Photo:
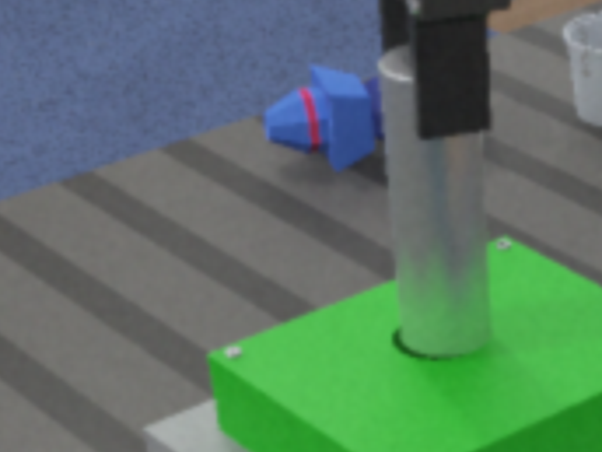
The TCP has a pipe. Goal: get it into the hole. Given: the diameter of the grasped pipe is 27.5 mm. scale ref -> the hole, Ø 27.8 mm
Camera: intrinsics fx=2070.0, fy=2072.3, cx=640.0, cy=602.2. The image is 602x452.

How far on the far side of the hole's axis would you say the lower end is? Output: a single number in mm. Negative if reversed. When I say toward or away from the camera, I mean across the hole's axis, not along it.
-3
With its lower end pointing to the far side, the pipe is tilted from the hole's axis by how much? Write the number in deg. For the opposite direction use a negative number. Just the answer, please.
0
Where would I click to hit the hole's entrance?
[437, 336]
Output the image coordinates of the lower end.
[446, 333]
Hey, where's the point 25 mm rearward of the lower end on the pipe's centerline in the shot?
[441, 257]
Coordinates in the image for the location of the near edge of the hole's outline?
[439, 359]
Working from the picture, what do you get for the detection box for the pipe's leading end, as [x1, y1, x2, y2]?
[400, 311, 492, 356]
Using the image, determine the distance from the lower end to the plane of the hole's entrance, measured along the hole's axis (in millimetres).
3
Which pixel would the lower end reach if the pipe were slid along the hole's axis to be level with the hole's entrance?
[447, 340]
